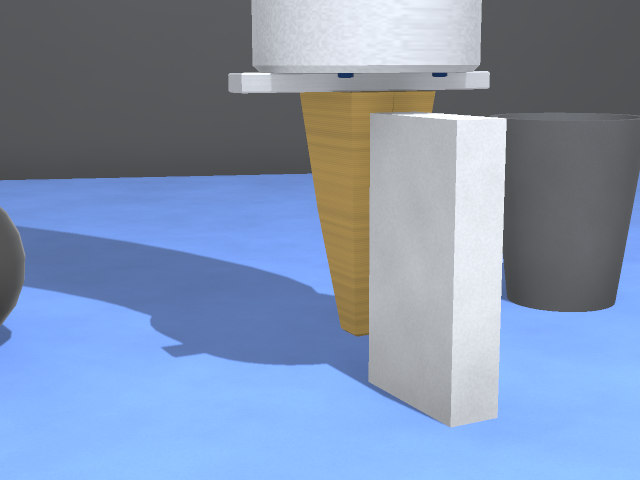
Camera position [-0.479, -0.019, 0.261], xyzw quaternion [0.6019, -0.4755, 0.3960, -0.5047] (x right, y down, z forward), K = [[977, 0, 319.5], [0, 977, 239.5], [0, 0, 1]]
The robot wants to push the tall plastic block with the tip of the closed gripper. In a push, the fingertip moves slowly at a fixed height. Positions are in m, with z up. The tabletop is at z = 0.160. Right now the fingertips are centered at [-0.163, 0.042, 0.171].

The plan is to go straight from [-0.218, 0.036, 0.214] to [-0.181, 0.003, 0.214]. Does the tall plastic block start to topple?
Yes
